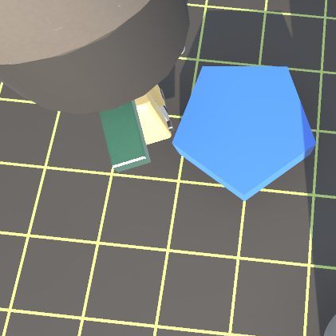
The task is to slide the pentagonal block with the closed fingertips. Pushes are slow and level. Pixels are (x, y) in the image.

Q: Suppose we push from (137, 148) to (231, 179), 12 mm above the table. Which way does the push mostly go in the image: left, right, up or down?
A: right

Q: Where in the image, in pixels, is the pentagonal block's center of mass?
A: (244, 127)

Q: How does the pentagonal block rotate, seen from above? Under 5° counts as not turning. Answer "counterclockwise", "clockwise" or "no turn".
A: counterclockwise
